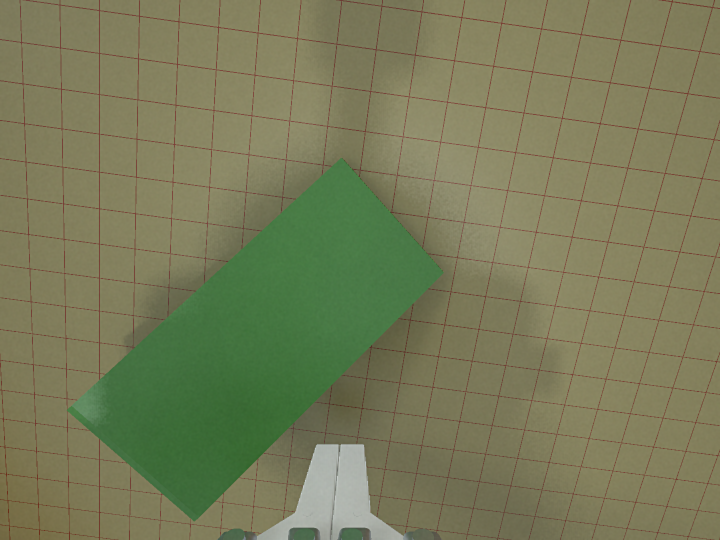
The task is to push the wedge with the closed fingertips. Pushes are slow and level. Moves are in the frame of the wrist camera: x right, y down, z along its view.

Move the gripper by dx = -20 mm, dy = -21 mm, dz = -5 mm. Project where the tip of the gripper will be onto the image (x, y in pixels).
(269, 394)

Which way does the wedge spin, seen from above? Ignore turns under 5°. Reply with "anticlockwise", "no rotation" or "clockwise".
no rotation
